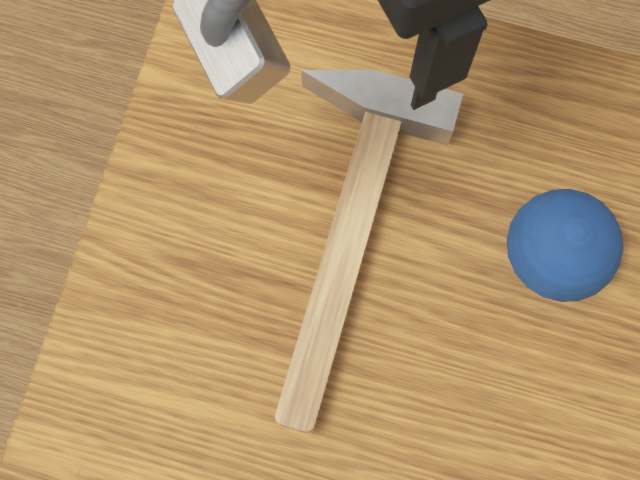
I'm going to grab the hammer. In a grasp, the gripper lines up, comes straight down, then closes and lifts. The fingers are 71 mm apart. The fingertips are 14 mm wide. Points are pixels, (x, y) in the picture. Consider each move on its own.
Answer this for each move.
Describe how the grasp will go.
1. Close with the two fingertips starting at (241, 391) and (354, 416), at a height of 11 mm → It swings in the fingers, since they grip too far from its center of mass.
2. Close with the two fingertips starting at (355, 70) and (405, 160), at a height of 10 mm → It's held firmly, and lifts cleanly.
